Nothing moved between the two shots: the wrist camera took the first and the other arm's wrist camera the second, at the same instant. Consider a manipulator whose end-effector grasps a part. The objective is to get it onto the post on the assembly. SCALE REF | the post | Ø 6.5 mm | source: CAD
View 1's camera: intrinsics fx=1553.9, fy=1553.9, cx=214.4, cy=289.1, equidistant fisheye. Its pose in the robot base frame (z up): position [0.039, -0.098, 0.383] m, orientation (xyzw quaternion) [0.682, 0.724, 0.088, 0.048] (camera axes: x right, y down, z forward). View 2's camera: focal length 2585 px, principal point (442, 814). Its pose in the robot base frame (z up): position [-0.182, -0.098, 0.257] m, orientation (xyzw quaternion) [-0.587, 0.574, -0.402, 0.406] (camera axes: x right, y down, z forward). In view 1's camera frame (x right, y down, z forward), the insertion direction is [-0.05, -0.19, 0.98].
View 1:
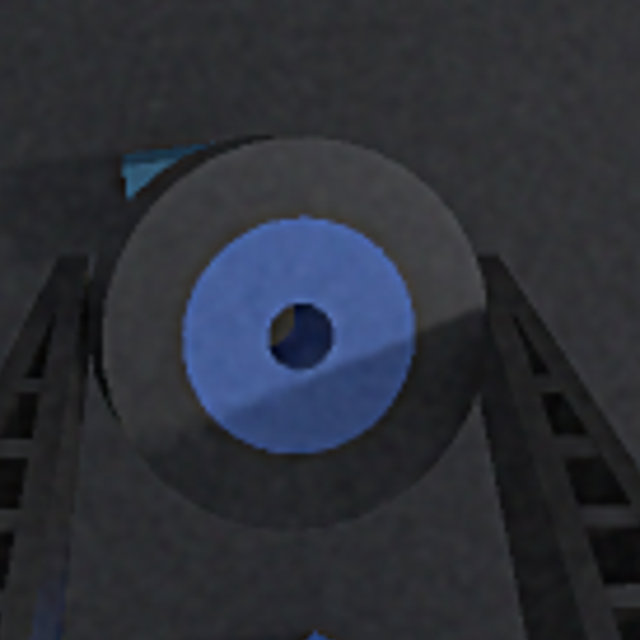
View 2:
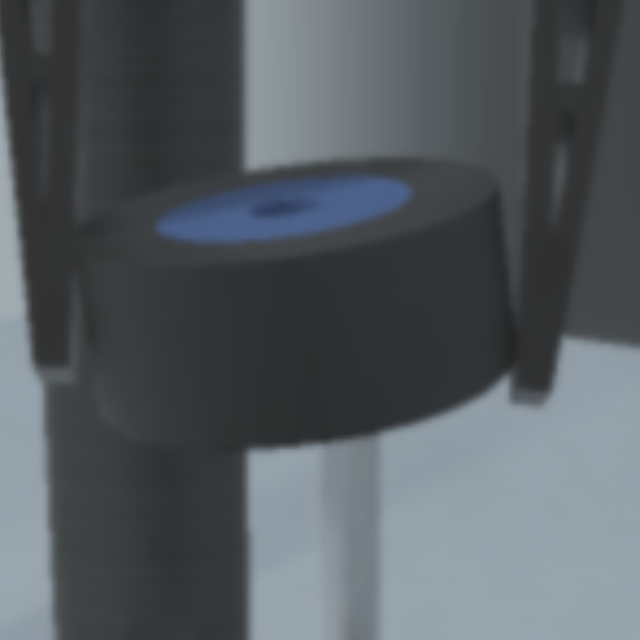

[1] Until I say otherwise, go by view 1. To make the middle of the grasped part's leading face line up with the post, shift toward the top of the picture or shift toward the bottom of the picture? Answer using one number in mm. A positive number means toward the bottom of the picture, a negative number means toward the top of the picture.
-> 13.7
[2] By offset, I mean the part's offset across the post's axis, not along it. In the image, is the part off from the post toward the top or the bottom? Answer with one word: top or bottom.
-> top
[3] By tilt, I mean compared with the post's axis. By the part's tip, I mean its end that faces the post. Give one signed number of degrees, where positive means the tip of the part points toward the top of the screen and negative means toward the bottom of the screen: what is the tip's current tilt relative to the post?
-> -5
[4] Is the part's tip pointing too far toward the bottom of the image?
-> Yes
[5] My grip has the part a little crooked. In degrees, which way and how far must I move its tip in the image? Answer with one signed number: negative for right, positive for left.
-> -7°
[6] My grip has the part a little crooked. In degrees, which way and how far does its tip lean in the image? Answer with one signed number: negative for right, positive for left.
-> 7°
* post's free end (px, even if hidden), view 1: (225, 411)
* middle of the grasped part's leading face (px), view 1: (265, 316)
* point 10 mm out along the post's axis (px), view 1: (230, 434)
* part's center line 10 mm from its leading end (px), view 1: (284, 327)
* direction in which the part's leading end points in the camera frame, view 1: [-0.18, -0.11, 0.98]
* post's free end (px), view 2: (350, 434)
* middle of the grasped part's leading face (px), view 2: (310, 386)
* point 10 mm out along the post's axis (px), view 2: (350, 341)
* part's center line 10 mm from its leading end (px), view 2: (296, 288)
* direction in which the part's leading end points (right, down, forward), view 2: [0.12, 0.90, 0.43]
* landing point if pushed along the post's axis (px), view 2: (311, 463)
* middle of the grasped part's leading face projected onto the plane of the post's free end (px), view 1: (259, 302)
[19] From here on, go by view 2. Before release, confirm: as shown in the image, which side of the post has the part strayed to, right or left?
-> Left
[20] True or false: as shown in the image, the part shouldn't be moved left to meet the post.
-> True
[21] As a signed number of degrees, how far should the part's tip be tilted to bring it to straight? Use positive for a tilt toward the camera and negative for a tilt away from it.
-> +5°
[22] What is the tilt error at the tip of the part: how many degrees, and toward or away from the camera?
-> 5° away from the camera
